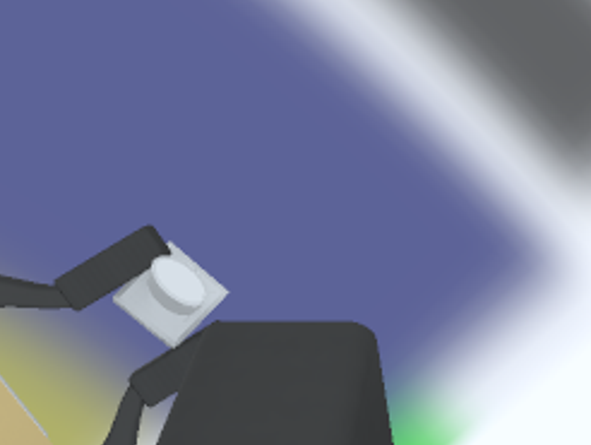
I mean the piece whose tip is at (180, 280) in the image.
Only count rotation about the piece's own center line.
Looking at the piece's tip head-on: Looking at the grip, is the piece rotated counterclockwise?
Yes
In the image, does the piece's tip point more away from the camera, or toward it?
Toward
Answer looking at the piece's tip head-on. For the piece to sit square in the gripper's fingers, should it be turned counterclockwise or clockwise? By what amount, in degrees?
14° clockwise
